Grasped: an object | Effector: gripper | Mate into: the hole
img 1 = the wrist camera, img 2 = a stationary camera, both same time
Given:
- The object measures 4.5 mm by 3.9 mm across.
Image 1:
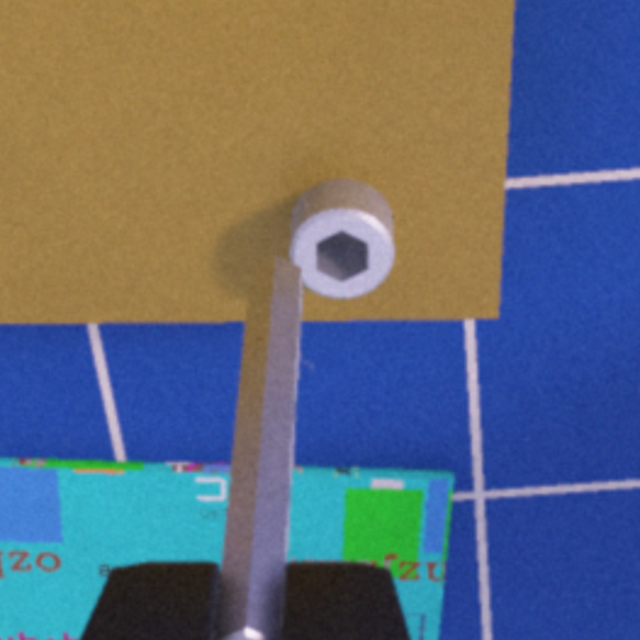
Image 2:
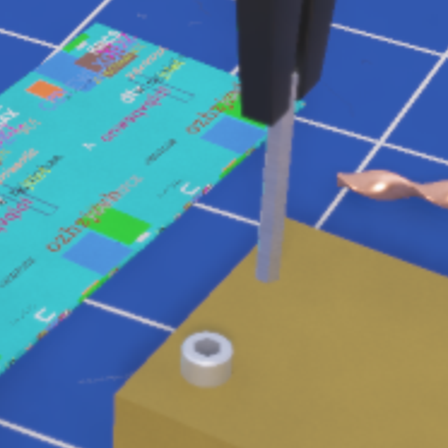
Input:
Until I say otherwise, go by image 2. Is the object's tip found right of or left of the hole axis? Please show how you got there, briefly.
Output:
Tip at (267, 276), hole at (207, 347)
Gap along the axis ≈ 16.1 mm
Pushed straight in, it lands at (261, 348)
Its miss has a component of 53.9 px right
Scale that way ≈ 5.73 px/mm
Offset = 53.9 / 5.73 = 9.4 mm
Answer: right
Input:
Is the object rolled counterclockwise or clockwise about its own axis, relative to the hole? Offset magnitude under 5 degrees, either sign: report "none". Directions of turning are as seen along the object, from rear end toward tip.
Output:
none
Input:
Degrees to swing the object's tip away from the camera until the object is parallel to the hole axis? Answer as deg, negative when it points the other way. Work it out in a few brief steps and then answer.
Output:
Tip at (267, 276)
30 mm back along its center line: (279, 132)
If it were straight, that would be at (278, 133)
The difference has a component of 1.7 px away from the camera
At about 3.48 px/mm, that's 1.7 / 3.48 = 0.5 mm
Its rear end leans asin(0.5 / 30) = 1° that way, so its tip points toward the camera
Answer: 1
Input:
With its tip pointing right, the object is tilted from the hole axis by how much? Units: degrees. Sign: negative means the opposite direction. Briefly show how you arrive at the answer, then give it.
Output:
Tip at (267, 276)
30 mm back along its center line: (279, 132)
If it were straight, that would be at (278, 133)
The difference has a component of 1.3 px right
At about 6.16 px/mm, that's 1.3 / 6.16 = 0.2 mm
Its rear end leans asin(0.2 / 30) = 0° that way
Answer: 0
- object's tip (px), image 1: (276, 278)
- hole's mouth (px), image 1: (342, 256)
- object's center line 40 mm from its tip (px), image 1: (249, 633)
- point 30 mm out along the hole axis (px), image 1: (343, 471)
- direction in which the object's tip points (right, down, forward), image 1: [0.00, -0.66, 0.75]
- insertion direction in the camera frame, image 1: [-0.02, -0.66, 0.76]
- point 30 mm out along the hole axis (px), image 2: (215, 211)
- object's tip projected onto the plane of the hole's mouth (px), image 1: (281, 174)
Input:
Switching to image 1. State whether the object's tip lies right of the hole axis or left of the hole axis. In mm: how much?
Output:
left, 5.3 mm
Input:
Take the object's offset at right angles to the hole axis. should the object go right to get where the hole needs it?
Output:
yes
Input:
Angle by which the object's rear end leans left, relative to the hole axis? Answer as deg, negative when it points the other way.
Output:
1
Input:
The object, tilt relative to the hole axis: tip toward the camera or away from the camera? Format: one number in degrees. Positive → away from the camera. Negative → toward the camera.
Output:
0
